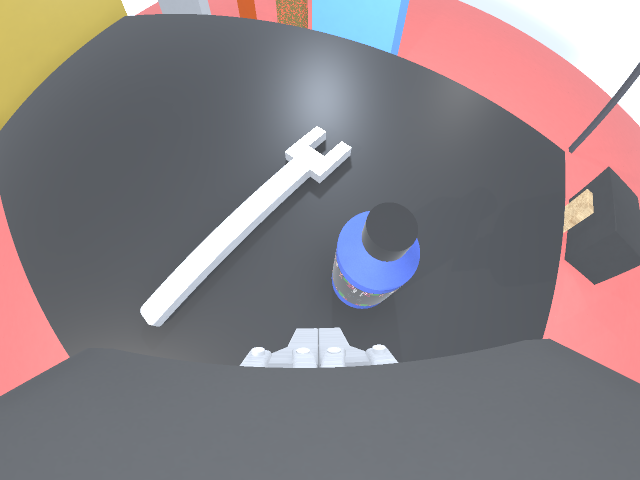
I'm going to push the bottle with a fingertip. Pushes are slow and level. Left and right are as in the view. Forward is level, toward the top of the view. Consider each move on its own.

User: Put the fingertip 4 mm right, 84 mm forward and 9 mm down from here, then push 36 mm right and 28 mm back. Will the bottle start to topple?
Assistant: Yes

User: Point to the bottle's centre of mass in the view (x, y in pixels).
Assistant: (371, 263)

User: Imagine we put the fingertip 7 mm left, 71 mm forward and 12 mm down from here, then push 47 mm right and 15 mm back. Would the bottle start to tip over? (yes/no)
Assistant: yes

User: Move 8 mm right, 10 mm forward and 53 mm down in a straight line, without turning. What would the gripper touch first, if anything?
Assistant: Nothing

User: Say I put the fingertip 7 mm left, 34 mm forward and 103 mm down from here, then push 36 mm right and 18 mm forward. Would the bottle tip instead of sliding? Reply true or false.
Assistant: false
